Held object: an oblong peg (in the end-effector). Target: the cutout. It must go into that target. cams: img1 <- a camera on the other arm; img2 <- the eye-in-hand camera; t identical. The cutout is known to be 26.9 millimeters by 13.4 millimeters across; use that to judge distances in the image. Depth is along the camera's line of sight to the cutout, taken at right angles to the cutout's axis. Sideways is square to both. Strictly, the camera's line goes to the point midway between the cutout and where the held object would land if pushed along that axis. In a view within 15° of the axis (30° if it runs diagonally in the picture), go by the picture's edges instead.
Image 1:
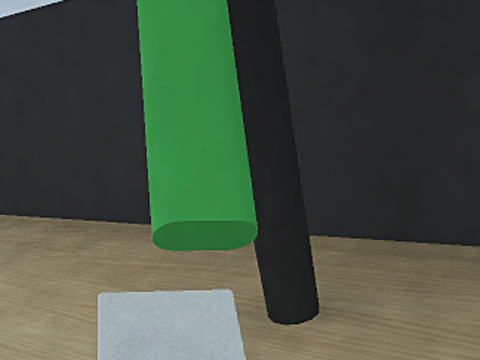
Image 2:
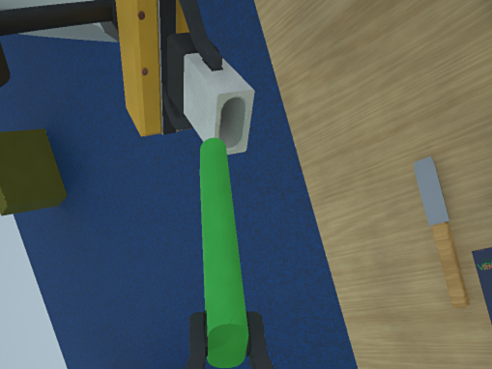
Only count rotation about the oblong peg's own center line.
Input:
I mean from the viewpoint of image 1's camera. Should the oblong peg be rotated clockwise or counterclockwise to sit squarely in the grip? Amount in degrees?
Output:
0°
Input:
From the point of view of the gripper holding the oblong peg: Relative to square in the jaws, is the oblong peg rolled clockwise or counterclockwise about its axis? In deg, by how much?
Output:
0°
